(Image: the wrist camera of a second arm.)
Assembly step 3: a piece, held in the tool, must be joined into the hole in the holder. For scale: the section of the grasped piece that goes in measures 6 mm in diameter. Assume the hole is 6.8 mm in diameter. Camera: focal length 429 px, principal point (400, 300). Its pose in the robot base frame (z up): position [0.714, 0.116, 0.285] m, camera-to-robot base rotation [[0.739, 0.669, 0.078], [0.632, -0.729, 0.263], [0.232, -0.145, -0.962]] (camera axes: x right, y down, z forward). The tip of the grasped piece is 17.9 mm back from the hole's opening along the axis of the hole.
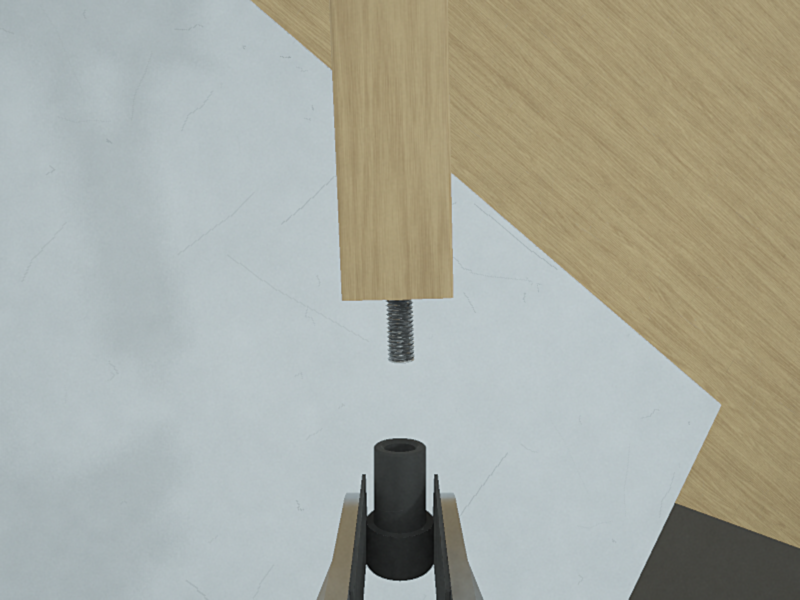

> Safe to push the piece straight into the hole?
No. Swing the piece's back end 8.1° away from the viewer, pivoting on its tip. Shift the piece 1.3 mm toward the viewer. Then slide it straight in.

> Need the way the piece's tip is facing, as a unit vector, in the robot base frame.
[0.70, -0.67, -0.26]

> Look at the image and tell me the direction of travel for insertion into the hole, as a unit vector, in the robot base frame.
[0.67, -0.73, -0.13]

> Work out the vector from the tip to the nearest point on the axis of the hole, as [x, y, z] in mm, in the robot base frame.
[-0.3, -0.5, 1.2]

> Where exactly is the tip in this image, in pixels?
(401, 360)

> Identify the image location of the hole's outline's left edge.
(383, 445)

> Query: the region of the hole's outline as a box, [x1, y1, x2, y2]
[384, 440, 415, 450]

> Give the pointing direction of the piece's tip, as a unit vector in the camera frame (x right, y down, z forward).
[0.03, 0.99, 0.13]

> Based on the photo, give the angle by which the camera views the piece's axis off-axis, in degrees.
74.6°

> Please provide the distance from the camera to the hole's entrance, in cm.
9.6 cm

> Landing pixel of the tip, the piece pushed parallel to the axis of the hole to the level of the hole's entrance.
(401, 443)
